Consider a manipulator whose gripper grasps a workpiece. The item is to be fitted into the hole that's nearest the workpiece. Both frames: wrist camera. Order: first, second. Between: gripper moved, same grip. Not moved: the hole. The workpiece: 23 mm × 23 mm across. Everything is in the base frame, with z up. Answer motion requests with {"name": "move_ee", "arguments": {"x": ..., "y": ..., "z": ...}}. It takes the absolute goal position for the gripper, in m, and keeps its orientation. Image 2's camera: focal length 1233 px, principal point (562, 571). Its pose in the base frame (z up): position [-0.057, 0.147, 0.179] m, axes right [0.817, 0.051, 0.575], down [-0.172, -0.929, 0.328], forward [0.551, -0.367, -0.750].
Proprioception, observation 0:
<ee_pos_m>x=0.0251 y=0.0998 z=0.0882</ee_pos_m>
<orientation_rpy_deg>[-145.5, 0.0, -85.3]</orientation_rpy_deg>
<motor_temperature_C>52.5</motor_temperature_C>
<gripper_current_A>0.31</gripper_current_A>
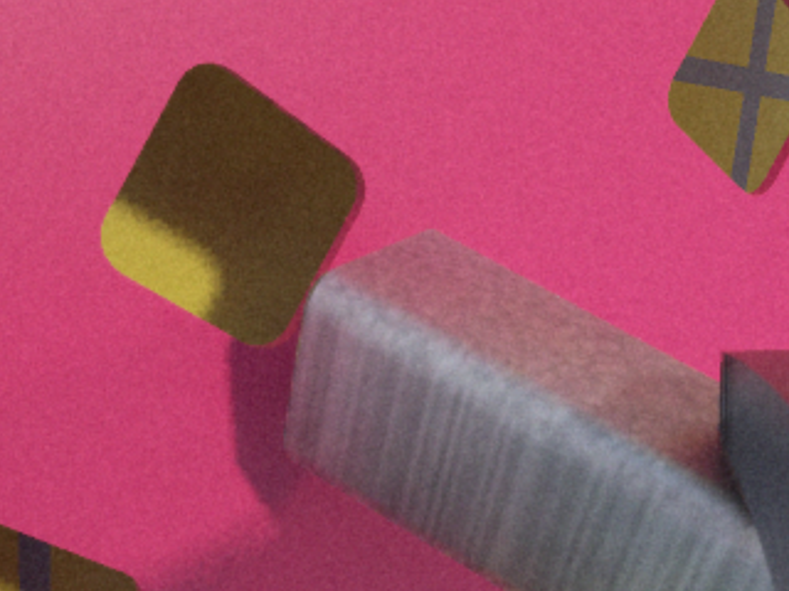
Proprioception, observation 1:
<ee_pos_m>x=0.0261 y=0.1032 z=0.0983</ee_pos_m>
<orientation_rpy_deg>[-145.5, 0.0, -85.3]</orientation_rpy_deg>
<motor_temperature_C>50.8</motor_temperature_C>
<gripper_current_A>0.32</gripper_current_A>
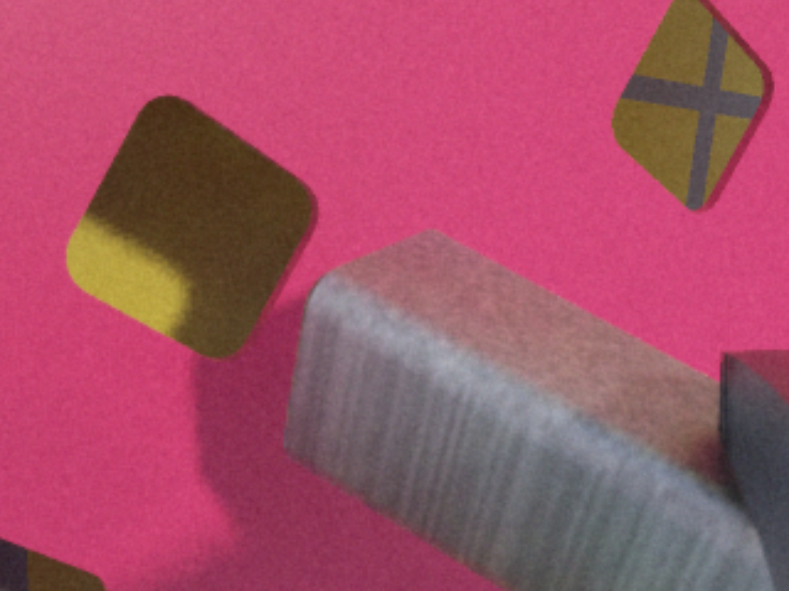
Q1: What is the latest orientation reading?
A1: [-145.5, 0.0, -85.3]

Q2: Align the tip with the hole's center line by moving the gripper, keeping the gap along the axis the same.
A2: {"name": "move_ee", "arguments": {"x": 0.0164, "y": 0.1120, "z": 0.0983}}
